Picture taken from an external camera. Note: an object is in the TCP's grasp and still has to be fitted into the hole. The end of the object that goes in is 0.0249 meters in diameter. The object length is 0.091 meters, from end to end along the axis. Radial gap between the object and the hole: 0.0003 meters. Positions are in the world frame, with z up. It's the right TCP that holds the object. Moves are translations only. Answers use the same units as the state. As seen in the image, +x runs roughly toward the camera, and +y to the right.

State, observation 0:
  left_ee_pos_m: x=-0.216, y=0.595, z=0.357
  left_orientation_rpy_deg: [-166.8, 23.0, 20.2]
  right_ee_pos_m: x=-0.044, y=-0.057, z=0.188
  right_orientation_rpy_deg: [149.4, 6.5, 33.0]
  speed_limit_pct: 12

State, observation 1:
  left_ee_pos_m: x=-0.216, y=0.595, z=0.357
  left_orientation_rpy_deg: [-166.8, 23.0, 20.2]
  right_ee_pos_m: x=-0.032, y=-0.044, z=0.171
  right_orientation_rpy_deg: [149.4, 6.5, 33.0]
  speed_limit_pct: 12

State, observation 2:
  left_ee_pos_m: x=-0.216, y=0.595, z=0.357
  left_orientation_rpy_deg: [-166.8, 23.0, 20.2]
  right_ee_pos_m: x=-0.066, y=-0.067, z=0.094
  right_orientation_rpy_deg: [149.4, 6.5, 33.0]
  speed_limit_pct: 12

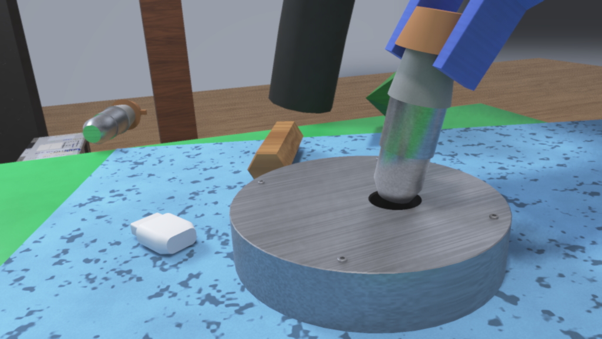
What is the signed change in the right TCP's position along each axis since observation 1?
x=-0.034, y=-0.023, z=-0.077
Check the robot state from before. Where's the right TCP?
x=-0.066, y=-0.067, z=0.094
